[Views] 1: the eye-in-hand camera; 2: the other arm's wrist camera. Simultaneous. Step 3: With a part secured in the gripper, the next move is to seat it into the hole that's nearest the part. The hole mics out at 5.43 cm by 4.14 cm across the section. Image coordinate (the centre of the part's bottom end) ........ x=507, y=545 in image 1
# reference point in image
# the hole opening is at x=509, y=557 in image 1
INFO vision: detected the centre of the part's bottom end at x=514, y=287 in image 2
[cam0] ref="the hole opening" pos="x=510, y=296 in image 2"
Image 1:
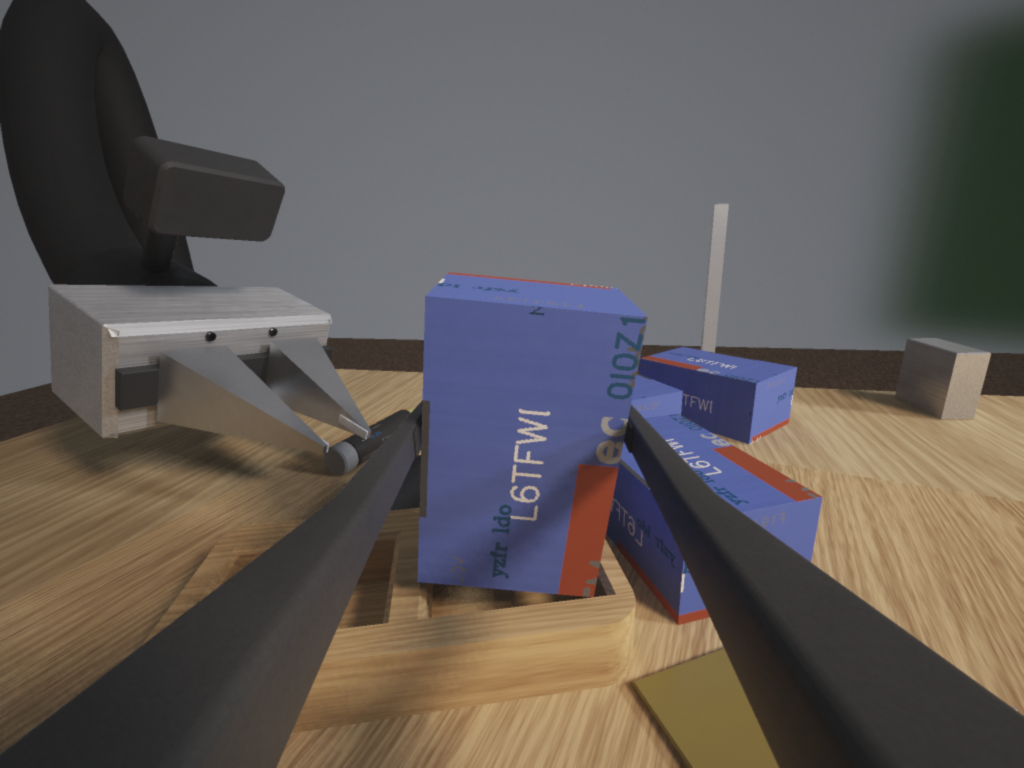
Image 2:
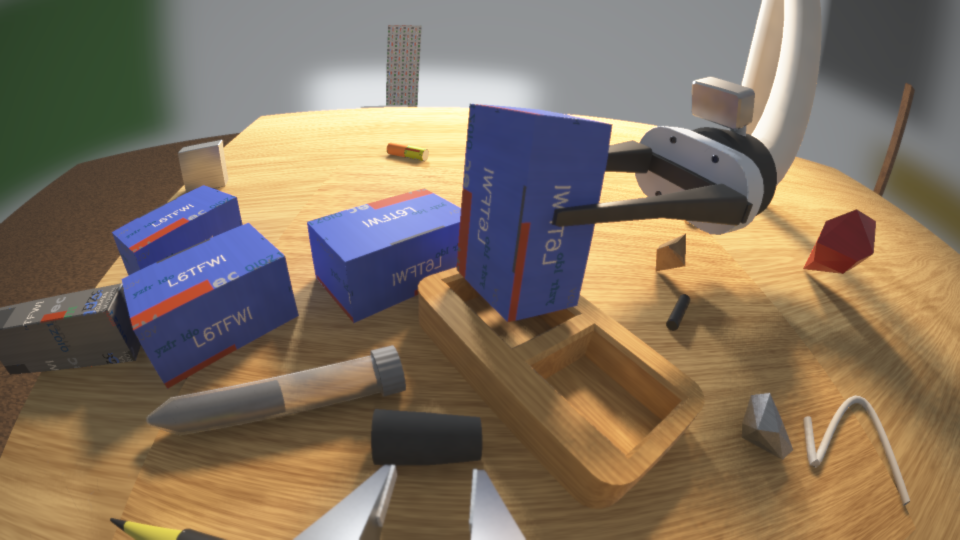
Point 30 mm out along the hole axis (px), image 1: x=506, y=477
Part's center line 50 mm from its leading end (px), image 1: x=522, y=406
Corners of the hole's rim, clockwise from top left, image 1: x=429, y=530, x=572, y=515, x=607, y=590, x=425, y=613
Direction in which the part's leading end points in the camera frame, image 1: [-0.09, 0.93, 0.36]
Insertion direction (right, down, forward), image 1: [0.03, 0.96, 0.29]
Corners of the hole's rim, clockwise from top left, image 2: x=445, y=280, x=508, y=259, x=577, y=312, x=512, y=345
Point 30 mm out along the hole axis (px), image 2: x=518, y=244
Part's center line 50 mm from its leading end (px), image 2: x=528, y=187
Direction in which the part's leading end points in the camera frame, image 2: [-0.09, 0.90, 0.43]
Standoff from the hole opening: 6 mm
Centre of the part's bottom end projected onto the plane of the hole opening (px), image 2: x=512, y=296
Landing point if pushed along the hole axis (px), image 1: x=508, y=560
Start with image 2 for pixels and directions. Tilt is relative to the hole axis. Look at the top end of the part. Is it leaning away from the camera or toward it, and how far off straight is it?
Away from the camera, 8 degrees
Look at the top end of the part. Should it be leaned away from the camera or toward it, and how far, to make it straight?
Toward the camera, 8 degrees
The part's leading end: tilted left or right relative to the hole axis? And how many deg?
Right, 1°
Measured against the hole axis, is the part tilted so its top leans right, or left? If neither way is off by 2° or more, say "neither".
neither
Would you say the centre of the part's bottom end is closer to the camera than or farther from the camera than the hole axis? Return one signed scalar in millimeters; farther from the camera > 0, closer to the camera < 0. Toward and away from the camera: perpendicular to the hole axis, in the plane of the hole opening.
1
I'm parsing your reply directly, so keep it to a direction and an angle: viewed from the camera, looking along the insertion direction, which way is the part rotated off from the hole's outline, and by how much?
clockwise 9°
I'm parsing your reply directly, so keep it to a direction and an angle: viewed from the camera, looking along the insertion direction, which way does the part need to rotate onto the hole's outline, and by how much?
counterclockwise 9°
